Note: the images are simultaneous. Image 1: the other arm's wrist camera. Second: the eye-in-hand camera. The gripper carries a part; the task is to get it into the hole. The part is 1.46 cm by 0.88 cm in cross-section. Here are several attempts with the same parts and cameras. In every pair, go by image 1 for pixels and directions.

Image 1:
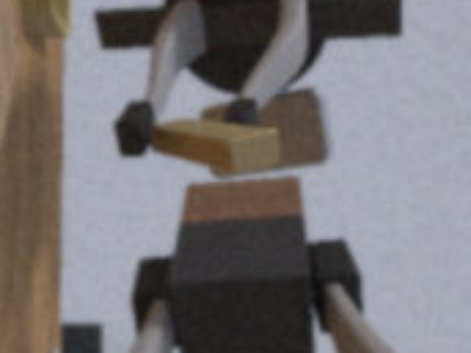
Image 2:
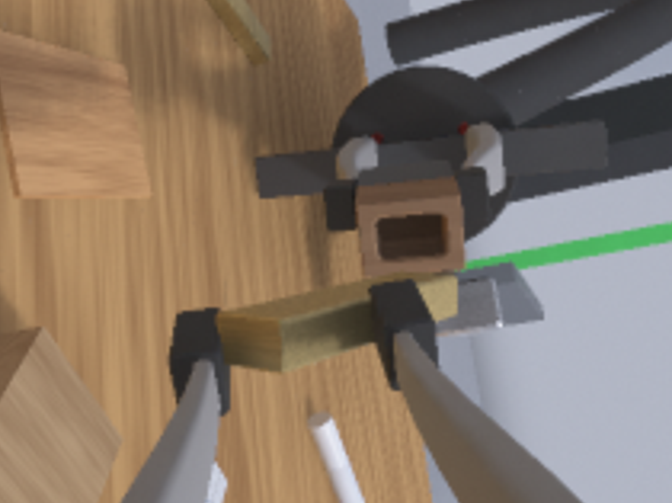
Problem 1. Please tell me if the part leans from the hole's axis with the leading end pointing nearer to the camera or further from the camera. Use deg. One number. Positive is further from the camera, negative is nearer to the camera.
-19
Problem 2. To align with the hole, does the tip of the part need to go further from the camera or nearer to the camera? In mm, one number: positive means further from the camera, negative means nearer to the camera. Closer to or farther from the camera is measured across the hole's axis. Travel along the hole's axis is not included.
+5.0
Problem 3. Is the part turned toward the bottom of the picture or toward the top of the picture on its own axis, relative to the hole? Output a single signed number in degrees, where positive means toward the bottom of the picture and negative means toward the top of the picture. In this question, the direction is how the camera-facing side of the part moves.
0
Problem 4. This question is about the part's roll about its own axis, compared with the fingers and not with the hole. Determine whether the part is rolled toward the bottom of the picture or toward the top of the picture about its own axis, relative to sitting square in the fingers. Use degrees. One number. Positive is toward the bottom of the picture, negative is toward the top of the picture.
+8
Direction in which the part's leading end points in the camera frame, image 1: [0.44, 0.16, -0.88]

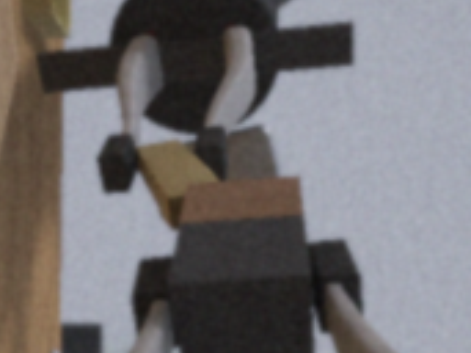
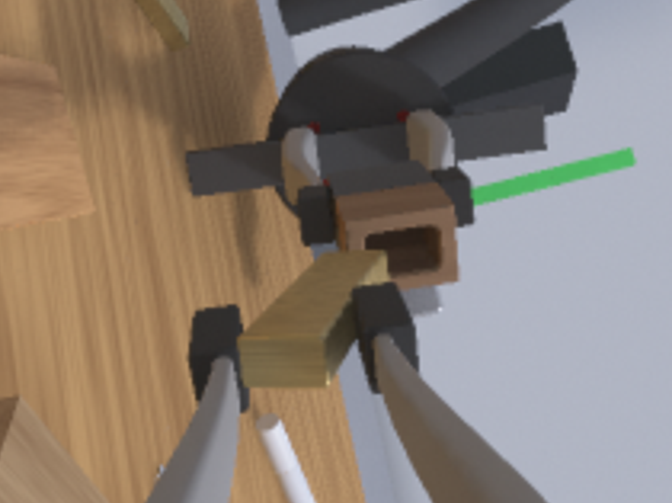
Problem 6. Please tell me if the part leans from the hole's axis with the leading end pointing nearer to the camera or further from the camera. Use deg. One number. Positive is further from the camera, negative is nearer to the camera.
-14
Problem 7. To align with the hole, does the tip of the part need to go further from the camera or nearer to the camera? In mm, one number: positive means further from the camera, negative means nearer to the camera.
-1.3
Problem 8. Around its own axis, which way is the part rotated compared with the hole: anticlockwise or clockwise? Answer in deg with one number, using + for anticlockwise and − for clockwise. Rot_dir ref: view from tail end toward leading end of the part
0
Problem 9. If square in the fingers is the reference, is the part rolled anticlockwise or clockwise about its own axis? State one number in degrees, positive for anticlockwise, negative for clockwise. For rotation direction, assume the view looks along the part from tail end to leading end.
-2
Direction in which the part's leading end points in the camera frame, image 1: [0.23, 0.28, -0.93]

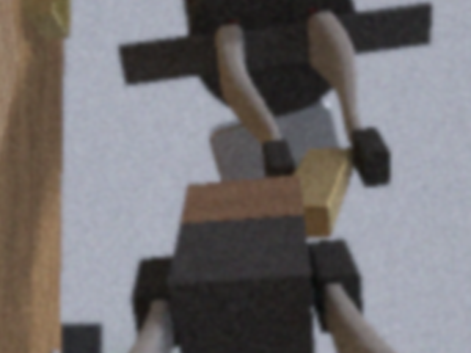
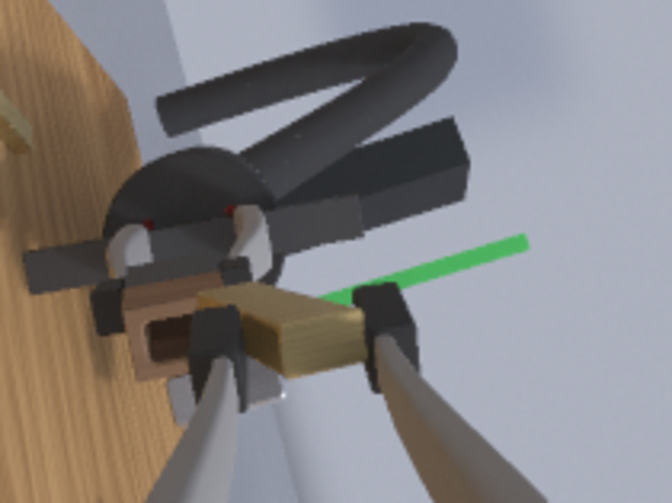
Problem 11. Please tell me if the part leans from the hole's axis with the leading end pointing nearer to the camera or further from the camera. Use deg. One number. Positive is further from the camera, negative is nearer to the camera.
-10
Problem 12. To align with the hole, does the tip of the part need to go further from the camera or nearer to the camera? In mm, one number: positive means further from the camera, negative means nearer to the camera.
-9.6
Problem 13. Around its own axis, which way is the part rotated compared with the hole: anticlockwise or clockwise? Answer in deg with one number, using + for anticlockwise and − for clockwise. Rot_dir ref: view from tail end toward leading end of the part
-3
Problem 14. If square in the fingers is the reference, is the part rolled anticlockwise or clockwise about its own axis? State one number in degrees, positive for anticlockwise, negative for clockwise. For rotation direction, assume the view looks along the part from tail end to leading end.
0
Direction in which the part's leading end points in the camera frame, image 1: [-0.28, 0.32, -0.90]
